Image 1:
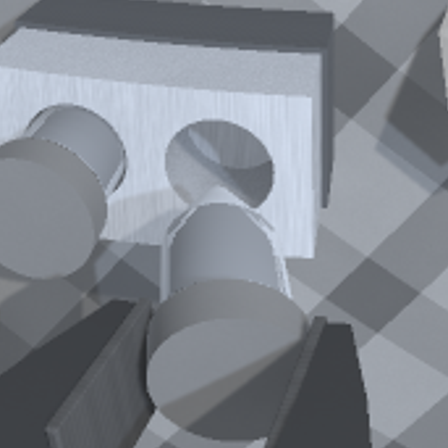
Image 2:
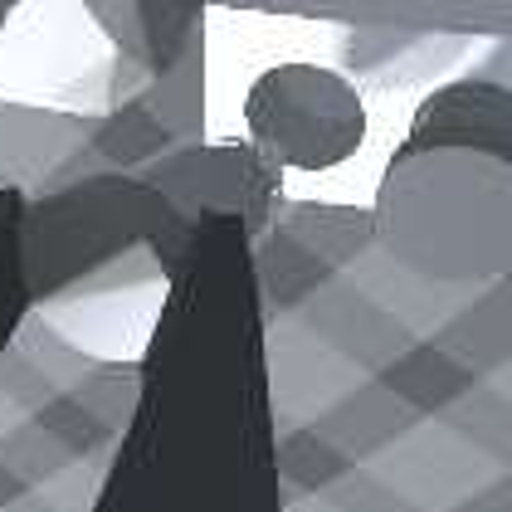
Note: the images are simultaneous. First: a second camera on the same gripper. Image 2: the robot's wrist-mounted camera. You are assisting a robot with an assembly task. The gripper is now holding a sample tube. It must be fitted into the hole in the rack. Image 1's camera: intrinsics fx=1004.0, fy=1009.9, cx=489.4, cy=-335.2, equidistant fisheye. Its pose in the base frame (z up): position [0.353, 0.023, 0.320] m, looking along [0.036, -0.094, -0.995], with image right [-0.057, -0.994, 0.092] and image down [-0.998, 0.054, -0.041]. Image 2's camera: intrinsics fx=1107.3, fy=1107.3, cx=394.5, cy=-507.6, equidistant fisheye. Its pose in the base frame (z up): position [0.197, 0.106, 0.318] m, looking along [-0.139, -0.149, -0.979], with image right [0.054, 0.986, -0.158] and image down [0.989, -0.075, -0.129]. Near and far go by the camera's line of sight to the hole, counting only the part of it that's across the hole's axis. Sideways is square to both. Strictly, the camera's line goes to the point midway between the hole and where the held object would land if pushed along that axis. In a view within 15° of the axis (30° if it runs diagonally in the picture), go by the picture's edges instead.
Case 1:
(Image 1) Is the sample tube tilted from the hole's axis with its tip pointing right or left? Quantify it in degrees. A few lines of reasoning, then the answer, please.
Tip at (217, 197)
30 mm back along its center line: (226, 304)
If it were straight, that would be at (184, 292)
The difference has a component of 43.9 px right
At about 7.22 px/mm, that's 43.9 / 7.22 = 6.1 mm
Its tail end leans asin(6.1 / 30) = 12° that way, so its tip points left
=> Left, 12°

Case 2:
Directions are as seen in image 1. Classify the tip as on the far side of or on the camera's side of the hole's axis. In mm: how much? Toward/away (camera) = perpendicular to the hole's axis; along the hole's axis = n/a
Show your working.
Image 1: tip at (217, 197), hole at (219, 169)
Image 2: tip at (272, 154), hole at (304, 117)
Let g be the gap along the axis, d the offset away from image 1's camera, and s the offset to the right in image 1
s ≈ 1.4 mm
In image 1 it looks 4.7 mm out along the axis: 0.47 g + 0.88 d - 0.01 s = 4.7
In image 2 it looks 7.5 mm out along the axis: 0.47 g - 0.88 d + 0.09 s = 7.5
Solving: g = 12.9 mm, d = -1.5 mm
=> Camera's side, 1.5 mm
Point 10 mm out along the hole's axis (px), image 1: (209, 194)
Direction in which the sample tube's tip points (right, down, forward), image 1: [-0.28, -0.03, 0.96]
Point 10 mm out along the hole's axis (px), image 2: (288, 143)
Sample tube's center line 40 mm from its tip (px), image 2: (125, 257)
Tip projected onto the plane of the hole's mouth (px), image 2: (293, 121)
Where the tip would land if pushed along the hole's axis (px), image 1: (228, 165)
